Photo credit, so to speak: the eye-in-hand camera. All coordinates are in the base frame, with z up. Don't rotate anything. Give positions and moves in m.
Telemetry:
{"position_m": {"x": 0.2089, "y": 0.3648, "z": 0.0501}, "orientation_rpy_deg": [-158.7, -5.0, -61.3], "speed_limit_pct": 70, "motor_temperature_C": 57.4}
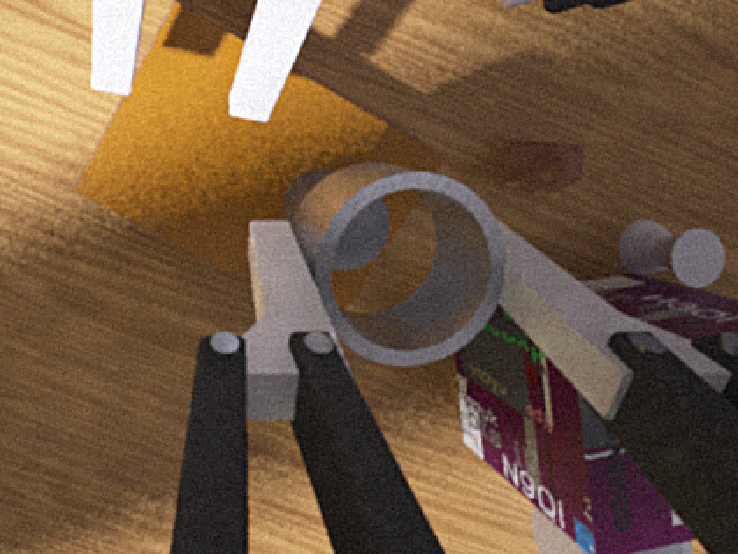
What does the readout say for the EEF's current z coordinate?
0.0501 m

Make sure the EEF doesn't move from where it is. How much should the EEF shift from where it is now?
{"x": 0.0000, "y": 0.0000, "z": 0.0000}
